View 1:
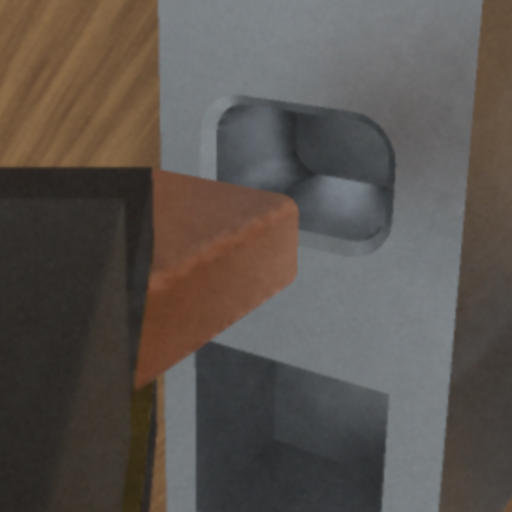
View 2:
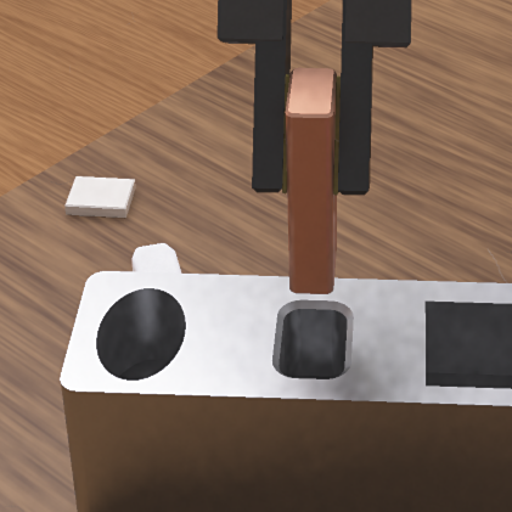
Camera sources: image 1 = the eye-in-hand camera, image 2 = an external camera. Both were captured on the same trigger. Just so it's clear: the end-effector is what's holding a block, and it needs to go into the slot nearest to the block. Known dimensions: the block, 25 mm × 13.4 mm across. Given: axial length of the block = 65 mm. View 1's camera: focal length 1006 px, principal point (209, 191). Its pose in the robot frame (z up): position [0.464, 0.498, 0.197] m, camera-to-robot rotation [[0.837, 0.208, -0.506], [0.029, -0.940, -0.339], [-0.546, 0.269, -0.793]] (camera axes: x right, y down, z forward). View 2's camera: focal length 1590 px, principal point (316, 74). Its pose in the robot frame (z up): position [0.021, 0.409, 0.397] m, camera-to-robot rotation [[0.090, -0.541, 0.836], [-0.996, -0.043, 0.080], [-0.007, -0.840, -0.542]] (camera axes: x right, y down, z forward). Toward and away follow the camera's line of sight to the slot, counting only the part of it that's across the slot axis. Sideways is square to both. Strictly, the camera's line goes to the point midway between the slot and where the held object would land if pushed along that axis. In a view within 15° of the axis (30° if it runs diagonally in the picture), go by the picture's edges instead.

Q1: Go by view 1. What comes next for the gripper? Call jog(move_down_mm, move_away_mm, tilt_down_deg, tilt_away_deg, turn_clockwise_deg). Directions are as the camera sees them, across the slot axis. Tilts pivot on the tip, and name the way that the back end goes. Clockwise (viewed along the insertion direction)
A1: jog(-1.7, 2.4, 0, 0, 0)
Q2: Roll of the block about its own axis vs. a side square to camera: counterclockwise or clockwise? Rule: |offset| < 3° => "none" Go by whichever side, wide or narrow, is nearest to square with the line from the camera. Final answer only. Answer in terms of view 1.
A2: Clockwise
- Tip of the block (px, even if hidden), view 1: (223, 224)
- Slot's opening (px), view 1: (291, 174)
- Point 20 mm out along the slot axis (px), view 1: (227, 209)
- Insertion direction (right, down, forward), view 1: [0.55, -0.27, 0.79]
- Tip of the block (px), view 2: (313, 268)
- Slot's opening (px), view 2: (313, 338)
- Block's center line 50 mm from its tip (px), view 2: (311, 134)
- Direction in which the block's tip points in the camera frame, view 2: [0.01, 0.84, 0.54]
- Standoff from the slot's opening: 26 mm
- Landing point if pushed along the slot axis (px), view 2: (314, 332)
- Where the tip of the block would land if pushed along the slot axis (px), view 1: (307, 178)
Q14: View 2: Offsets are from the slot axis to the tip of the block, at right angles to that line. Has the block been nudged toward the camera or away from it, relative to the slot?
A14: Away from it
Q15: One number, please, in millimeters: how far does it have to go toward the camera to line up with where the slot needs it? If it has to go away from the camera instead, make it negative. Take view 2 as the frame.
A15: +3 mm
